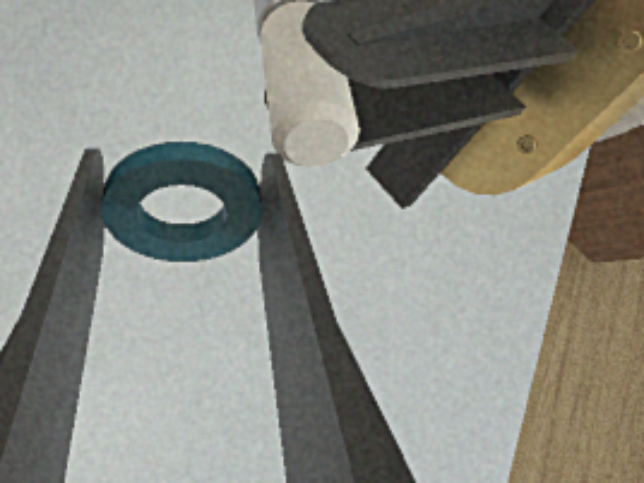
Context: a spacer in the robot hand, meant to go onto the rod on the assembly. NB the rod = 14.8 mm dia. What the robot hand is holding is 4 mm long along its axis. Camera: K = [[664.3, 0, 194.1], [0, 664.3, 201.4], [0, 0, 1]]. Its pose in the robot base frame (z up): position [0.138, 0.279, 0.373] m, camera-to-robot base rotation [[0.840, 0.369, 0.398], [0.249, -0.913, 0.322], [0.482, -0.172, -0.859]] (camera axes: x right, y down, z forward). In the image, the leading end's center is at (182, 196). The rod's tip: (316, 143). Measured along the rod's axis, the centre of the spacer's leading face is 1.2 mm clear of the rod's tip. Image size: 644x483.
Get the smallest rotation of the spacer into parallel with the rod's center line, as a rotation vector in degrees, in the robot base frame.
[-1, 0, -1]
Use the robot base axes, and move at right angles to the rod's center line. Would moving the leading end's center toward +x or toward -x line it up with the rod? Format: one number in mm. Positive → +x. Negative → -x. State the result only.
13
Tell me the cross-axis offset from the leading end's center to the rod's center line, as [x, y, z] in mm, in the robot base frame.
[12.8, 10.1, 20.0]
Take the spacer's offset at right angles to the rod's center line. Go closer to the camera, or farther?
Closer.
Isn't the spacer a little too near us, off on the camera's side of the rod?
No
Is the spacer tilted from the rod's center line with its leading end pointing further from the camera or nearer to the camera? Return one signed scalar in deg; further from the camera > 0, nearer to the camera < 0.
-2
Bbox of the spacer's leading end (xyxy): [104, 140, 260, 243]
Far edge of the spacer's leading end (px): (190, 243)
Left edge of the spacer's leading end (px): (105, 202)
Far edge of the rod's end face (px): (315, 166)
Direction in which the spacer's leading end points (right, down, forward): [0.00, -0.76, 0.65]
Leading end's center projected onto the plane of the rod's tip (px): (182, 191)
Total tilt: 2°
